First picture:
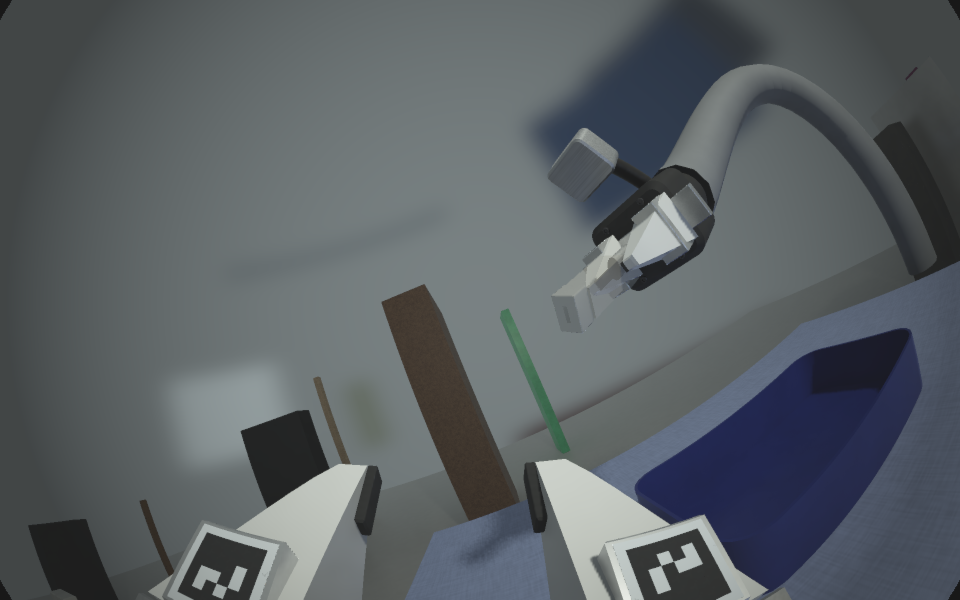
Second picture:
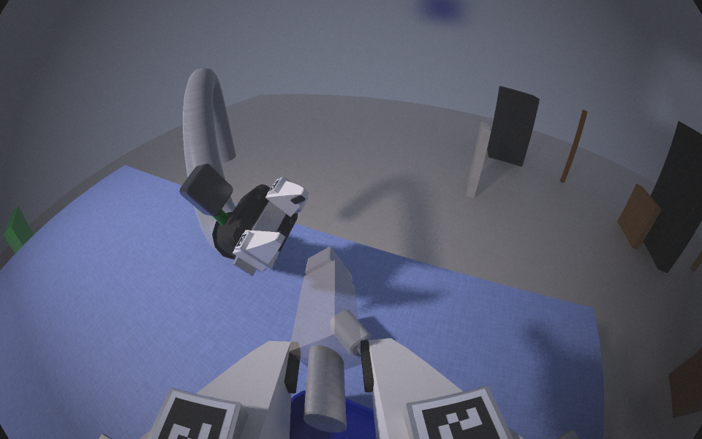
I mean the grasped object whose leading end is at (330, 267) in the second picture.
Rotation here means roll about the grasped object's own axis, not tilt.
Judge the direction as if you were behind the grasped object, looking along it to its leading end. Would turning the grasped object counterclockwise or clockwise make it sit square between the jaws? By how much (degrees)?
29 degrees clockwise
